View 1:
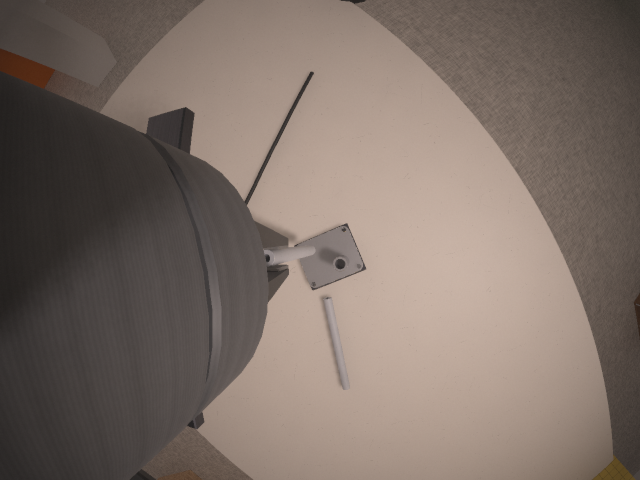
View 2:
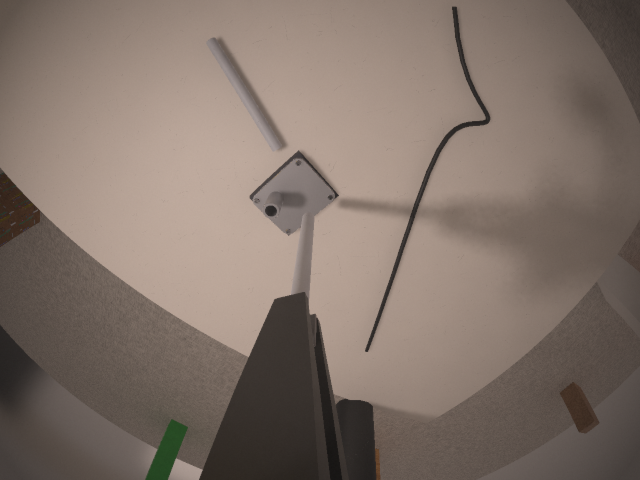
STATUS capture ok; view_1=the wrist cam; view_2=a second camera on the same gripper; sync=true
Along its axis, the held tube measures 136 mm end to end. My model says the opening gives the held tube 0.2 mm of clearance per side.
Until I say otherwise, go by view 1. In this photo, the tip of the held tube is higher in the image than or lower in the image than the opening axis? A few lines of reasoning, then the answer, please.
Tip at [310, 250], opening at [340, 264]
Gap along the axis ≈ 5.8 mm
Pushed straight in, it lands at [311, 250]
Its miss has a component of 13.7 px toward the top of the picture
Scale that way ≈ 0.91 px/mm
Offset = 13.7 / 0.91 = 15.1 mm
Final answer: Higher

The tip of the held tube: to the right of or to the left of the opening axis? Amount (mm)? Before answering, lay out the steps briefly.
Tip at [310, 250], opening at [340, 264]
Gap along the axis ≈ 5.8 mm
Pushed straight in, it lands at [311, 250]
Its miss has a component of 28.7 px left
Scale that way ≈ 0.91 px/mm
Offset = 28.7 / 0.91 = 31.5 mm
Final answer: 31.5 mm left
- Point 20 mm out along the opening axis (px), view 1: [338, 265]
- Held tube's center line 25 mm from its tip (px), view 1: [305, 251]
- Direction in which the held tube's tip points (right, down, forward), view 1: [0.16, 0.00, 0.99]
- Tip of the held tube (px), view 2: [308, 217]
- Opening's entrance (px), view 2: [270, 211]
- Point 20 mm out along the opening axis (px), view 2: [267, 220]
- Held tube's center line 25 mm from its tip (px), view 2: [307, 230]
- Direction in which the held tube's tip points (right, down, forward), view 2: [0.01, -0.50, 0.87]
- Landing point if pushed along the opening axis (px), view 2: [308, 215]
